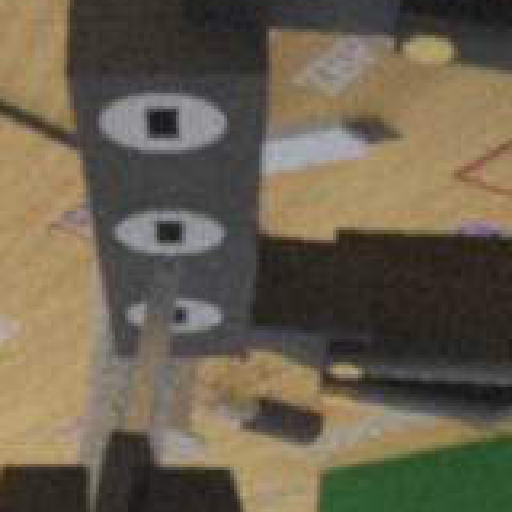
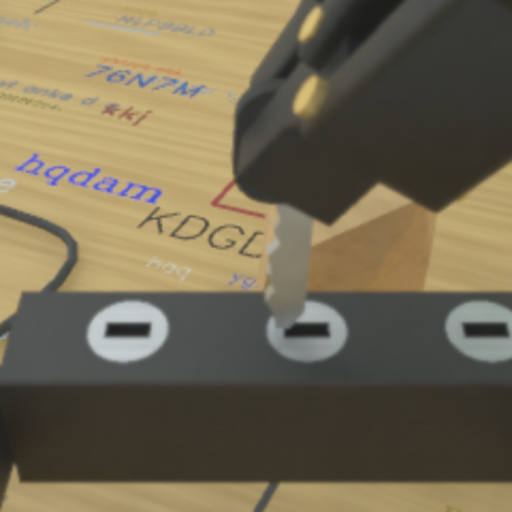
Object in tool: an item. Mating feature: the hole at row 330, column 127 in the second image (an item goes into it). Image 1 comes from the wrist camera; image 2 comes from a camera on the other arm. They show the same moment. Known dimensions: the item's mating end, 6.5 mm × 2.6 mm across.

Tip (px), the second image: (281, 323)

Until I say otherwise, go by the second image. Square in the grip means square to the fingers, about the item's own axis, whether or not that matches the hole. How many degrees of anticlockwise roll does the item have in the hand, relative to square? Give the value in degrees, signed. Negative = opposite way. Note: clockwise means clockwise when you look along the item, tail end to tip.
7
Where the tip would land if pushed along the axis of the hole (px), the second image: (281, 330)

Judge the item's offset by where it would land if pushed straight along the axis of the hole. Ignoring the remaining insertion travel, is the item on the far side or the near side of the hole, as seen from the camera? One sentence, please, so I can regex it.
It is on the near side.

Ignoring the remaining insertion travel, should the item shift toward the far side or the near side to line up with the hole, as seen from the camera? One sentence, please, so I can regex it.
It should shift toward the far side.

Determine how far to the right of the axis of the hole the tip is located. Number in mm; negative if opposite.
23.9

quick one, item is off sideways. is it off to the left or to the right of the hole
to the right

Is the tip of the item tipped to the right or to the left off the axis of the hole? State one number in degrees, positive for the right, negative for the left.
-5

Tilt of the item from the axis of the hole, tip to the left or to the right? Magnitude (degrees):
5° left
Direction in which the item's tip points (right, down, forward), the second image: [-0.07, 0.89, 0.46]
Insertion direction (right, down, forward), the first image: [0.03, -0.88, 0.47]
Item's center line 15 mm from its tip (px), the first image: (148, 378)

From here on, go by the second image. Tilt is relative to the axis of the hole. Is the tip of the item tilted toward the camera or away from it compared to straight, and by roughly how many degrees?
Toward the camera, 8°

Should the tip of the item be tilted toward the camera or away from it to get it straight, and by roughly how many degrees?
Away from the camera, 8°
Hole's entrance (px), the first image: (174, 315)
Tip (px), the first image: (170, 259)
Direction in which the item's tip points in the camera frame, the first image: [0.18, -0.84, 0.52]
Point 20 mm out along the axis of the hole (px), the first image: (173, 465)
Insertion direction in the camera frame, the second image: [0.00, 0.81, 0.59]
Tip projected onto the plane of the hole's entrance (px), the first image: (170, 246)
